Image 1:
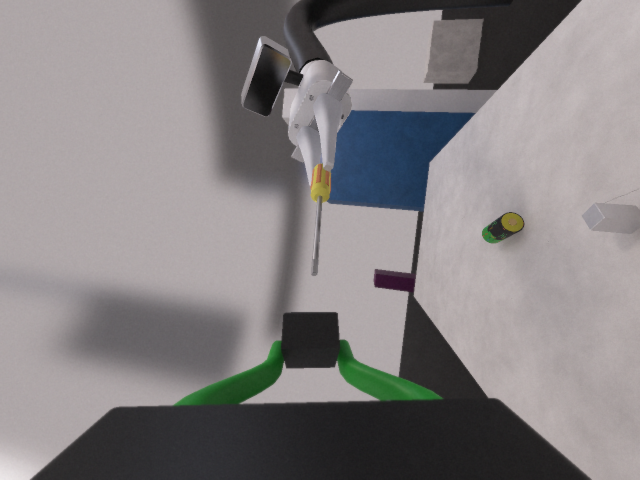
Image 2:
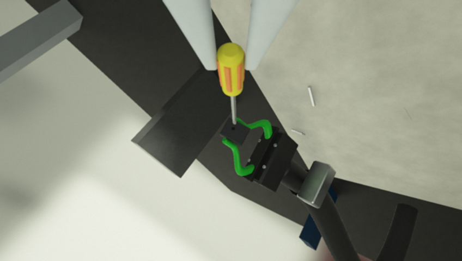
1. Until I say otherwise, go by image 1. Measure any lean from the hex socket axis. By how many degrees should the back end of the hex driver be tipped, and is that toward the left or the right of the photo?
4°, toward the left.

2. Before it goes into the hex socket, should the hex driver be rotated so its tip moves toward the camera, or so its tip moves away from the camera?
It should be rotated so its tip moves away from the camera.
